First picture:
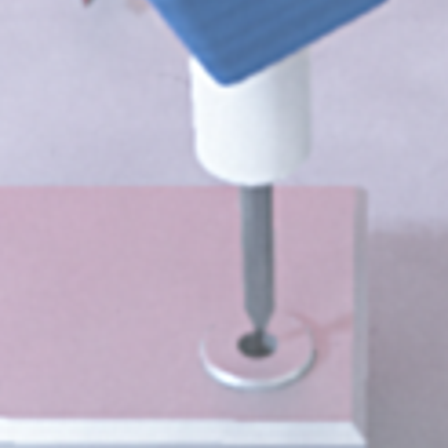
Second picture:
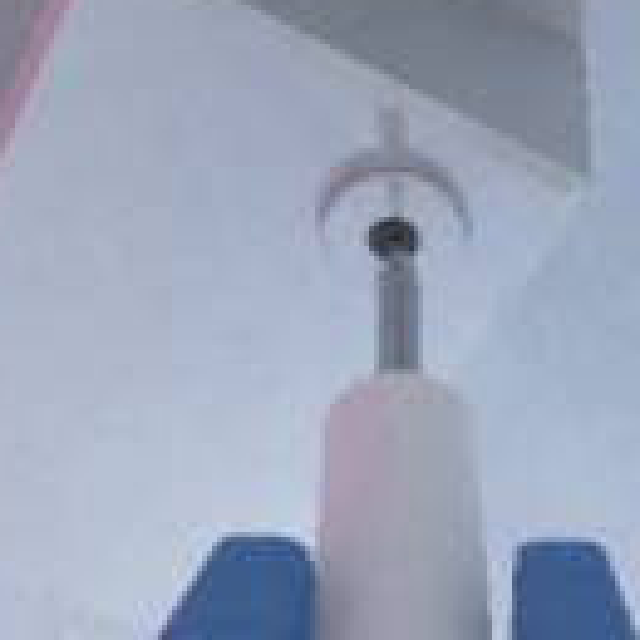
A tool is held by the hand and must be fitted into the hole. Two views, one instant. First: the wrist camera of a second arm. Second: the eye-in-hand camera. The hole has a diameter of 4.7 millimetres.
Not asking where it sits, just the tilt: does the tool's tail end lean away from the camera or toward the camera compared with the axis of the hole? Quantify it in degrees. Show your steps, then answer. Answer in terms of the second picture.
If it were straight, the tool would be seen about 30° from end-on
It's seen about 31° from end-on
Its tail end leans 31 - 30 = 1° away from the camera, so its leading end points toward the camera
Answer: away, 1 deg

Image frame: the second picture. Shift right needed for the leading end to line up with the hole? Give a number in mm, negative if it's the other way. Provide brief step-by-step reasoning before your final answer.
Leading end at (397, 244), hole at (393, 240)
Gap along the axis ≈ 1.0 mm
Pushed straight in, it lands at (398, 238)
Its miss has a component of 4.5 px right
Scale that way ≈ 11.83 px/mm
Offset = 4.5 / 11.83 = 0.4 mm
Answer: -0.4

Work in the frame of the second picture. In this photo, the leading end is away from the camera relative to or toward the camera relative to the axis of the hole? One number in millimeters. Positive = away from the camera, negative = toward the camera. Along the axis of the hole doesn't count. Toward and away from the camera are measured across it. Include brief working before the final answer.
The second picture: leading end at (397, 244), hole at (393, 240)
The first picture: leading end at (261, 339), hole at (257, 344)
Let g be the gap along the axis, d the offset away from the second picture's camera, and s the offset to the right in the second picture
s ≈ 0.4 mm
In the second picture it looks 0.2 mm out along the axis: 0.5 g + 0.87 d = 0.2
In the first picture it looks 0.6 mm out along the axis: 0.76 g - 0.17 d - 0.63 s = 0.6
Solving: g = 1.0 mm, d = -0.4 mm
Answer: -0.4
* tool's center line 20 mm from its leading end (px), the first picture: (256, 198)
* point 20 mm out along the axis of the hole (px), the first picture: (250, 196)
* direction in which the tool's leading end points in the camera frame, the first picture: [0.03, 0.66, 0.75]
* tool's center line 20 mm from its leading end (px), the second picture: (399, 381)
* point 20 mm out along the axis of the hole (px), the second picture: (375, 371)
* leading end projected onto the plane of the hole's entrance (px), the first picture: (261, 346)

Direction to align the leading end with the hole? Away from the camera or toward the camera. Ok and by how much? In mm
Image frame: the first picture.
away, 0.3 mm
